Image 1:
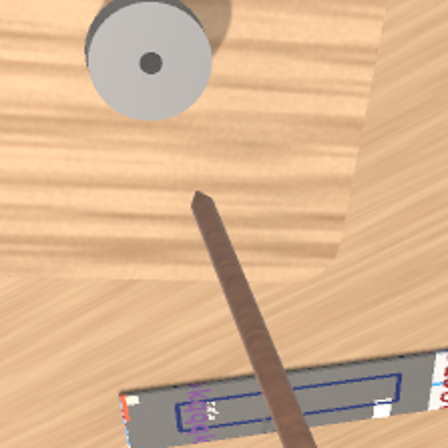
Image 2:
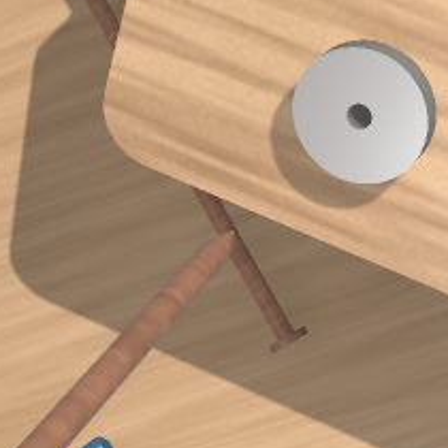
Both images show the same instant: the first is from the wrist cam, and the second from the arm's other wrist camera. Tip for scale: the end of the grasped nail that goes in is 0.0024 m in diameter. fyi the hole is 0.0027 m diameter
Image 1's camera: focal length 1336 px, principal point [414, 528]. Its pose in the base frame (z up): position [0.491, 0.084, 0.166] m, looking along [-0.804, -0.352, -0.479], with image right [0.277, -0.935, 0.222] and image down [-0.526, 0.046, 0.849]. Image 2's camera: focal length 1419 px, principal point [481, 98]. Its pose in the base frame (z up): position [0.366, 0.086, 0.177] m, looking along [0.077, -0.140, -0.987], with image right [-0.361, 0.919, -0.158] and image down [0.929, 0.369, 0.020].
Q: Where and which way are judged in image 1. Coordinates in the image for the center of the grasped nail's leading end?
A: [197, 192]
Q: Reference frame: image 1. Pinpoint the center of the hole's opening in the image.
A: [150, 63]
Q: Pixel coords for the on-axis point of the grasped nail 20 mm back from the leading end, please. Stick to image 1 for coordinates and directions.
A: [232, 278]
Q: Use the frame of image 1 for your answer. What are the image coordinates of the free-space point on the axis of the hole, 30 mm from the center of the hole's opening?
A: [195, 188]
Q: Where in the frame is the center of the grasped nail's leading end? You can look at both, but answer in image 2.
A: [232, 232]
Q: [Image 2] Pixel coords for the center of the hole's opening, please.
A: [359, 116]
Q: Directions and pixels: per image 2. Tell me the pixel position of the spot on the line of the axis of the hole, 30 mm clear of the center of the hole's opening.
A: [238, 221]
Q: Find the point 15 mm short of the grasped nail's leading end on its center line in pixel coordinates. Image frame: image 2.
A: [146, 329]
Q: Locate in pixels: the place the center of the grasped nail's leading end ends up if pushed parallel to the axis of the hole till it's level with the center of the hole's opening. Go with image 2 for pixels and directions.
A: [359, 120]
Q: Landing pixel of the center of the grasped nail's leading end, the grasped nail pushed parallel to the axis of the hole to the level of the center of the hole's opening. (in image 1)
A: [149, 59]
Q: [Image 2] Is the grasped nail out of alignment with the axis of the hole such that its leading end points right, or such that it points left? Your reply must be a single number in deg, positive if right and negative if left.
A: 0
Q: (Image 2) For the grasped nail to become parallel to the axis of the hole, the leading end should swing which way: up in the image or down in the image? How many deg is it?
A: 6° down
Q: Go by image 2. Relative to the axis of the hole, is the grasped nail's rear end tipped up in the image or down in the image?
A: Down
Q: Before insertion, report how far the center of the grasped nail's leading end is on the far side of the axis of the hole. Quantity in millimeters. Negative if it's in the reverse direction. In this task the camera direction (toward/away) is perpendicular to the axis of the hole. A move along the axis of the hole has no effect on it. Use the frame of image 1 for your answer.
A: 0
